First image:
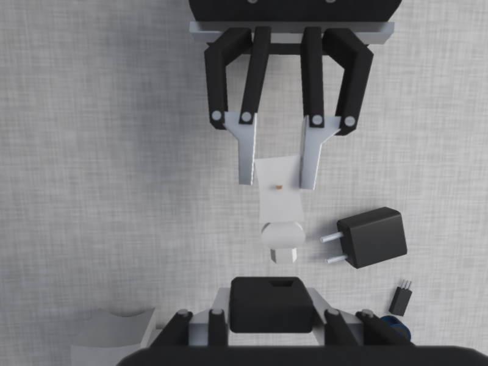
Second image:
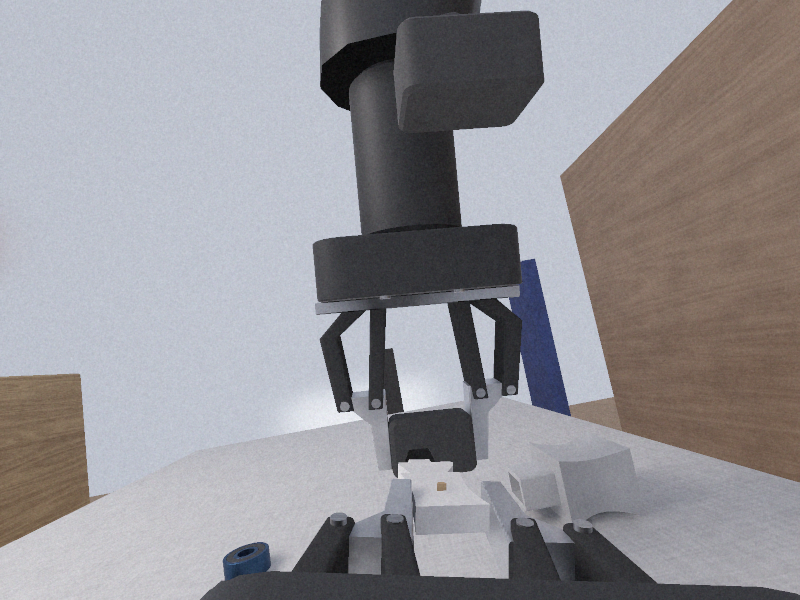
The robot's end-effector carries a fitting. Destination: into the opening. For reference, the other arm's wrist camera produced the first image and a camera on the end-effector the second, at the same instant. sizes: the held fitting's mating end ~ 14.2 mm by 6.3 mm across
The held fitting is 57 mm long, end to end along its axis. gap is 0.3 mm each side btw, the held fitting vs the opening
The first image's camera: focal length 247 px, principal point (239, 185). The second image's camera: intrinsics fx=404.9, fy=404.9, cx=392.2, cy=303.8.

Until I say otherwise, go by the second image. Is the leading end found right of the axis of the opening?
No

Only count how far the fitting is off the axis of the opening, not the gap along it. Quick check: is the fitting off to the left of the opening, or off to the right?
It's off to the left.

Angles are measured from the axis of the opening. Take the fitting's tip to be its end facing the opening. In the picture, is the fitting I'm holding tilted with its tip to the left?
Yes

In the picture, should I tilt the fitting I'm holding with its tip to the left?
No

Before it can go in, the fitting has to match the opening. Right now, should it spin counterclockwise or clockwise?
counterclockwise

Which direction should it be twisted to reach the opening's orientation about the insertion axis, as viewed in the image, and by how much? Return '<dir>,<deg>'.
counterclockwise,6.4
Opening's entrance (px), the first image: (281, 283)
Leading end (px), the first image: (284, 261)
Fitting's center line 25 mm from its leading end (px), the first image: (280, 216)
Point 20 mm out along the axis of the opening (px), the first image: (281, 247)
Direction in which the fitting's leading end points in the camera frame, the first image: [0.09, 0.99, 0.09]
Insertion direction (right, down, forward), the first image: [0.00, 1.00, 0.09]
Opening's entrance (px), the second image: (419, 456)
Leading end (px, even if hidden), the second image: (418, 466)
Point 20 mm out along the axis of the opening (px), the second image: (424, 469)
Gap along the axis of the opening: 12 mm
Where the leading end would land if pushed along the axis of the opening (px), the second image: (416, 458)
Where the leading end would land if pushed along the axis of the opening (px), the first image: (283, 282)

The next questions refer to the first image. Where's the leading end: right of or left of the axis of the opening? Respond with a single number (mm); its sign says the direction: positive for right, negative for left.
1

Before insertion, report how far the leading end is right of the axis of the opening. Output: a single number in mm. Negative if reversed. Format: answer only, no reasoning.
1

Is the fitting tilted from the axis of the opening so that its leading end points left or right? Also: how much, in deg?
5.0° right

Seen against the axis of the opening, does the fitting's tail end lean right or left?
Left
